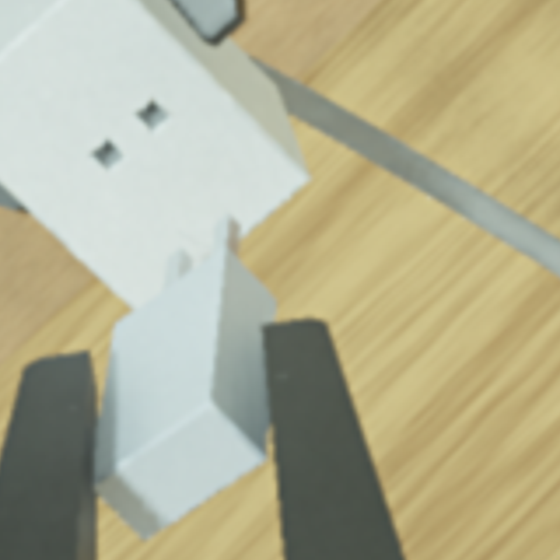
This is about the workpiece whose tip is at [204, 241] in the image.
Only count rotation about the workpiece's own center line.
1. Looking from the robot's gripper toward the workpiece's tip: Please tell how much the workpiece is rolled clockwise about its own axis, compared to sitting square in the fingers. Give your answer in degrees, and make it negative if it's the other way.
-32

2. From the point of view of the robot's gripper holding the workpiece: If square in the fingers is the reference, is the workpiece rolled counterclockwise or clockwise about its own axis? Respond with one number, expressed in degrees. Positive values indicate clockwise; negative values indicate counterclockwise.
-32
